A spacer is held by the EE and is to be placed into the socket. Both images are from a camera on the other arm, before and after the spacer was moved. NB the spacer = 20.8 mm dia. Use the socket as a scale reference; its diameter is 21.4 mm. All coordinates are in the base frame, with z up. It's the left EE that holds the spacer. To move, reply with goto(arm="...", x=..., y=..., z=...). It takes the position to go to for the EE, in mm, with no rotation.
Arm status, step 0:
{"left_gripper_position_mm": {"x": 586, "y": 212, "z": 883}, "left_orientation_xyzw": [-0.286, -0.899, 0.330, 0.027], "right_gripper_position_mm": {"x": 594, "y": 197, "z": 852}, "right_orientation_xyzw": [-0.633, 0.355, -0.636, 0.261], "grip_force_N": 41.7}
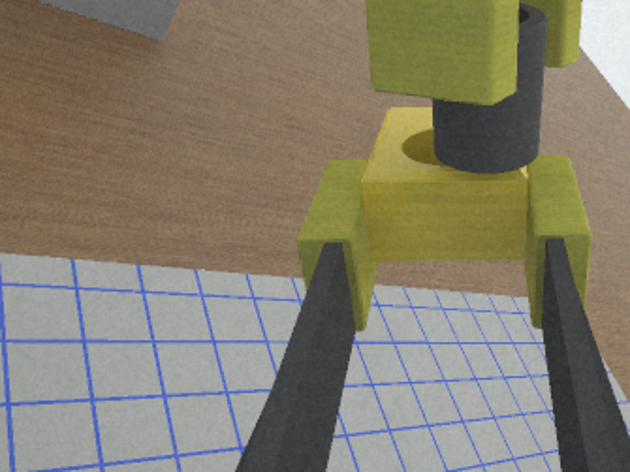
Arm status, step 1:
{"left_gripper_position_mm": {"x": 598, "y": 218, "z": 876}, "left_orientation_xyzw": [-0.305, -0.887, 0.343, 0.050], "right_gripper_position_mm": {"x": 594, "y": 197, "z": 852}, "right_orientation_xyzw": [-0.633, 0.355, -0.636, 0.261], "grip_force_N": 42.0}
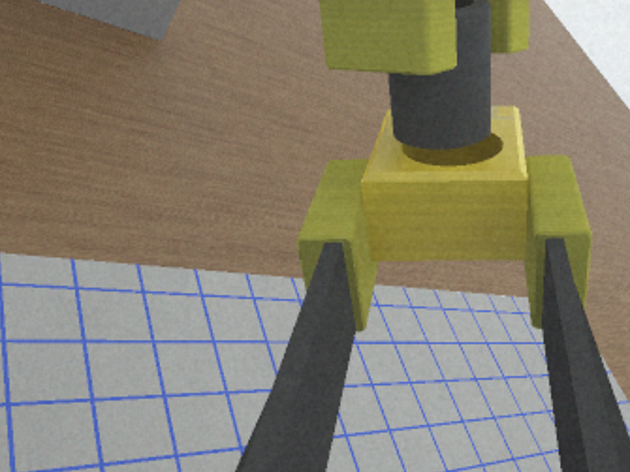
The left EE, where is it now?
{"x": 598, "y": 218, "z": 876}
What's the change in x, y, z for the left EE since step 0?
{"x": 12, "y": 6, "z": -7}
